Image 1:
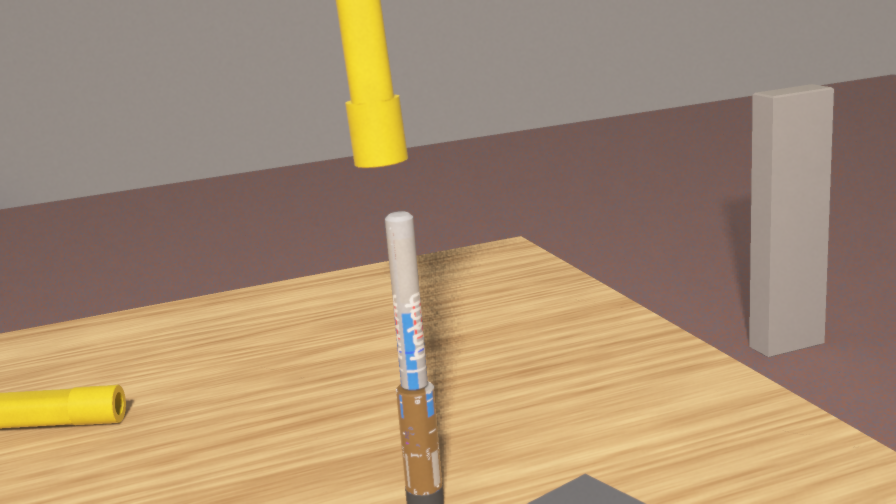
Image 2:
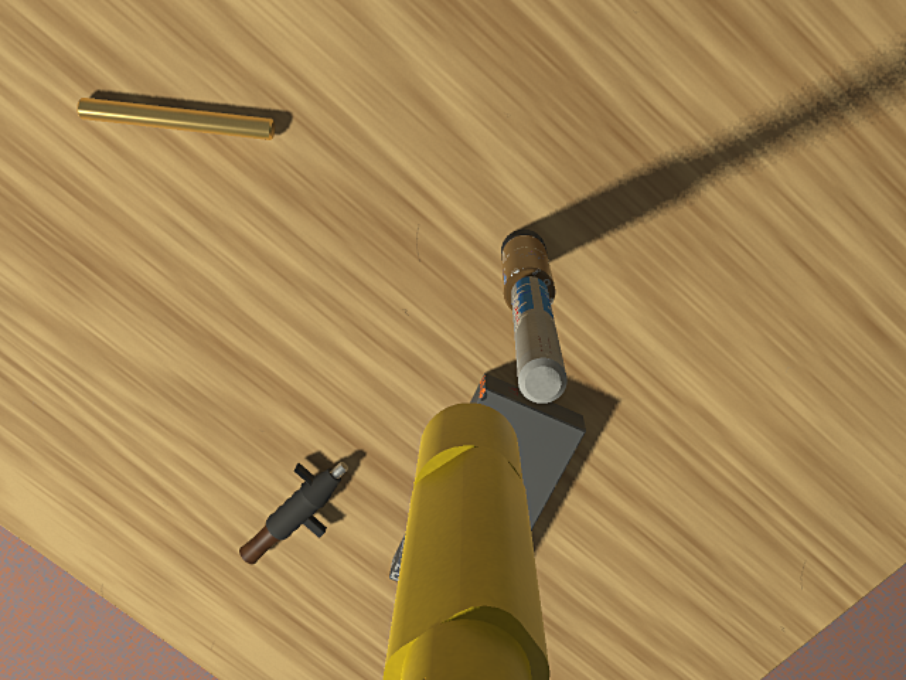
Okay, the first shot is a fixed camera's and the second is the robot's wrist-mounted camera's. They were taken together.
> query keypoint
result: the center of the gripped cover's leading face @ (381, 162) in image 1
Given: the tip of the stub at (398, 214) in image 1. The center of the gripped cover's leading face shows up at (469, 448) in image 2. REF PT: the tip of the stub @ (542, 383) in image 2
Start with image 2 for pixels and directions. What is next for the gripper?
Swing the gripped cover's back end 4 degrees away from the camera, pivoting on its leading end. Shift the gripped cover 14.6 mm right and 3.3 mm towards the camera. Then guide it straight on.
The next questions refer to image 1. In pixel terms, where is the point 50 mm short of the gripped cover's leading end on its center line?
(359, 8)
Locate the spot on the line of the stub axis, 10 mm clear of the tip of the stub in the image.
(396, 186)
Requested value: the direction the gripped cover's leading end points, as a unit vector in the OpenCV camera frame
[0.13, 0.96, 0.25]
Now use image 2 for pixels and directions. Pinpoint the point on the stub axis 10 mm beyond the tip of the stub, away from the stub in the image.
(545, 402)
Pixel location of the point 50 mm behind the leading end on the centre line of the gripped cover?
(467, 595)
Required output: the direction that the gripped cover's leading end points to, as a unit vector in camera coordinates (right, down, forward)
[0.02, -0.26, 0.97]
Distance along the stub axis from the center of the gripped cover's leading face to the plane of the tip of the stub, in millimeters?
22.3 mm
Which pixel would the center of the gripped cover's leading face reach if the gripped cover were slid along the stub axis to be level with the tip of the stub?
(471, 401)
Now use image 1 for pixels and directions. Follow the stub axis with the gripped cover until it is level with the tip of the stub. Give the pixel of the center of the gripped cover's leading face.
(387, 226)
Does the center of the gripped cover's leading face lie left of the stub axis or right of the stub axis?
left
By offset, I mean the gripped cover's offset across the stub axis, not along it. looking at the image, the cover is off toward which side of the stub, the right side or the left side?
the left side
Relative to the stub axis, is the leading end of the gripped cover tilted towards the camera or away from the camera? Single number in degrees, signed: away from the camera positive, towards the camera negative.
-3
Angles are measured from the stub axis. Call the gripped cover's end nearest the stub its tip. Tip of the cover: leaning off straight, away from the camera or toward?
Toward
